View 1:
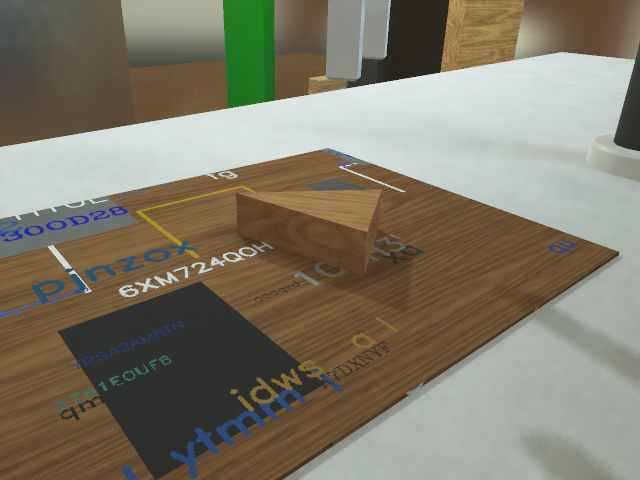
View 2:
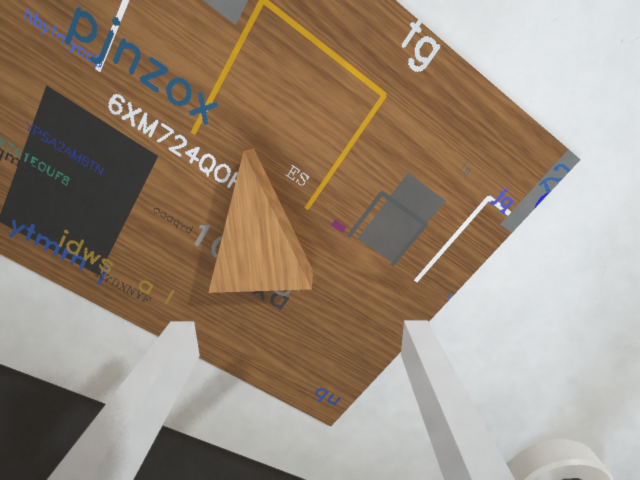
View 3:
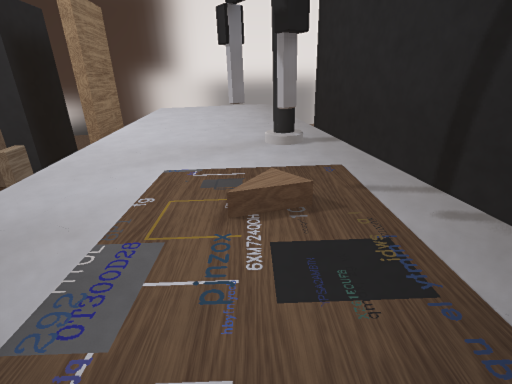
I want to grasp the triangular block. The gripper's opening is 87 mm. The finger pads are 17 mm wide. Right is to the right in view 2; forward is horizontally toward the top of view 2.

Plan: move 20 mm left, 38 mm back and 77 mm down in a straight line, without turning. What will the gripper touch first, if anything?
Nothing
